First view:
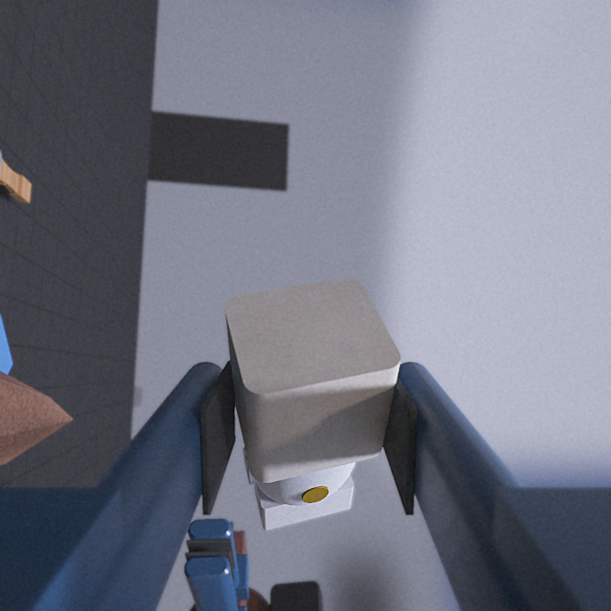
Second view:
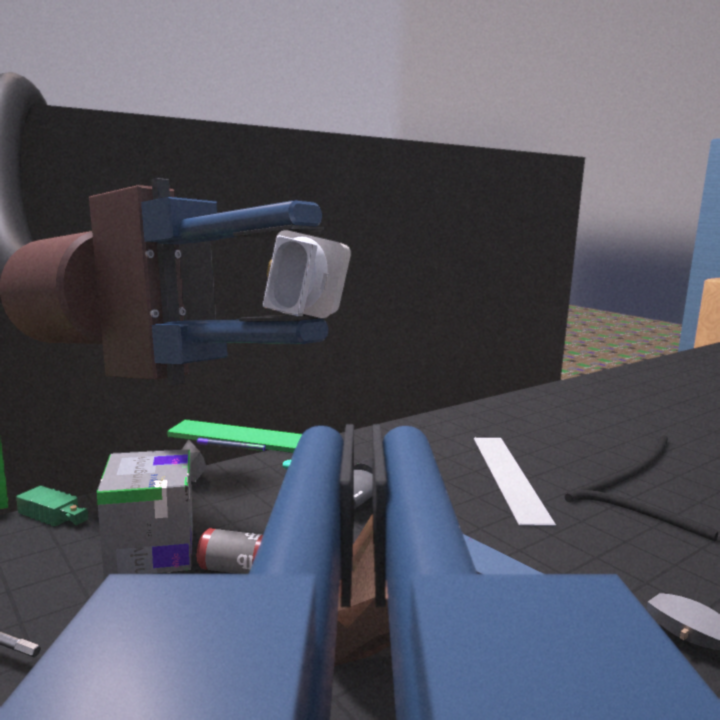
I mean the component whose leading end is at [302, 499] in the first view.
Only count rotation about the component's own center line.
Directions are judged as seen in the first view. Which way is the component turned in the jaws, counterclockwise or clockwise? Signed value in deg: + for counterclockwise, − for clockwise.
15.9

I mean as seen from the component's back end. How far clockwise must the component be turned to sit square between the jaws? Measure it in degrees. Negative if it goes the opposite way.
15.9

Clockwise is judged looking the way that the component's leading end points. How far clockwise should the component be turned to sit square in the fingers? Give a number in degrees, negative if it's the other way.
15.9

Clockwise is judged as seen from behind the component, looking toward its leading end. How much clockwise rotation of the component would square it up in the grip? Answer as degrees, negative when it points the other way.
15.9

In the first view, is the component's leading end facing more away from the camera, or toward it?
Away
